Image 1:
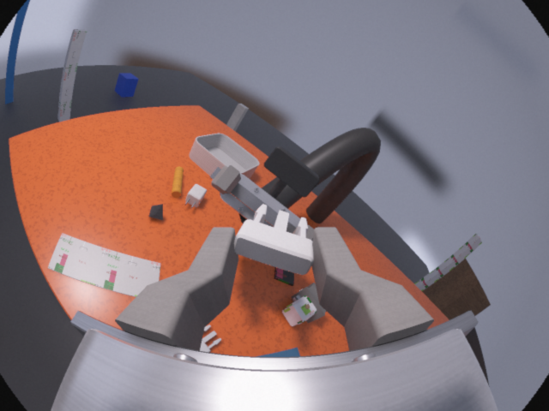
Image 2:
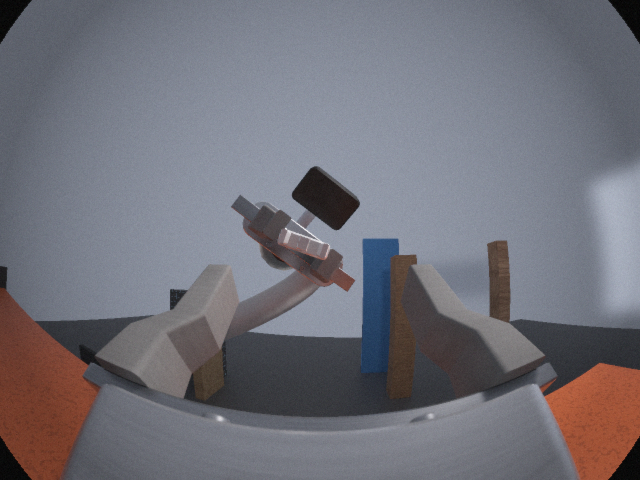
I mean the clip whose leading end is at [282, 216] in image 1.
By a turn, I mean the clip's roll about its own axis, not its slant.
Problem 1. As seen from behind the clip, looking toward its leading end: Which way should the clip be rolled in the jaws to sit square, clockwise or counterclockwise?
counterclockwise
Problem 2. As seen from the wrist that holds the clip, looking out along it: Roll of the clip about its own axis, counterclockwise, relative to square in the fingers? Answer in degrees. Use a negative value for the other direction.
-17
